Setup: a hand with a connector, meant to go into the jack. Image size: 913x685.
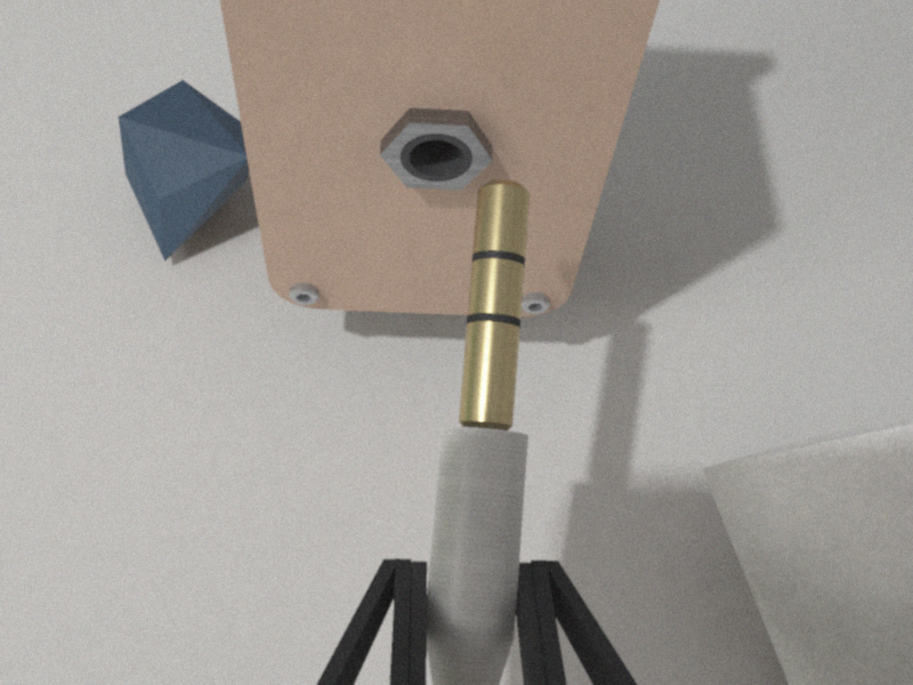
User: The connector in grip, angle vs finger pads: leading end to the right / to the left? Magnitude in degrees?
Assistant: right, 4 deg
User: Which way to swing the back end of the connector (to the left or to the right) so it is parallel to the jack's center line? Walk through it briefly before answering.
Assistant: Leading end at (504, 185)
50 mm back along its center line: (470, 608)
If it were straight, that would be at (514, 594)
The difference has a component of 39.6 px to the left
At about 9.56 px/mm, that's 39.6 / 9.56 = 4.1 mm
Its back end leans asin(4.1 / 50) = 5° that way, so its leading end points to the right
=> right
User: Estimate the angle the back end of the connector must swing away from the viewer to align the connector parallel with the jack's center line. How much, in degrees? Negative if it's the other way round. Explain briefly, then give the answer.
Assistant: If it were straight, the connector would be seen about 51° from end-on
It's seen about 71° from end-on
Its back end leans 71 - 51 = 20° away from the viewer, so its leading end points toward the viewer
=> -20
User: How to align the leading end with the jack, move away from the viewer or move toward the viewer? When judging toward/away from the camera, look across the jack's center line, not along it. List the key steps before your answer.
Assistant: Leading end at (504, 185), jack at (436, 158)
Gap along the axis ≈ 7.8 mm
Pushed straight in, it lands at (503, 136)
Its miss has a component of 21.1 px toward the viewer
Scale that way ≈ 5.27 px/mm
Offset = 21.1 / 5.27 = 4.0 mm
=> away
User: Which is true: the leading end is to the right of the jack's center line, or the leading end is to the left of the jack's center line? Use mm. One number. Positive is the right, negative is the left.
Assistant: 8.5
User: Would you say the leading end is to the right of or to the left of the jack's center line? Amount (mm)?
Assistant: right, 8.5 mm
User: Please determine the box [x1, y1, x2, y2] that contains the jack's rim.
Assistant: [409, 139, 463, 175]
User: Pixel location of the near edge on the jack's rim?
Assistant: (435, 139)
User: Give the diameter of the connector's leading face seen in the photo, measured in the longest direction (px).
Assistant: 36 px
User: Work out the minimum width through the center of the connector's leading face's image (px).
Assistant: 12 px
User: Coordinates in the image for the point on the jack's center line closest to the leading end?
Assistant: (435, 206)
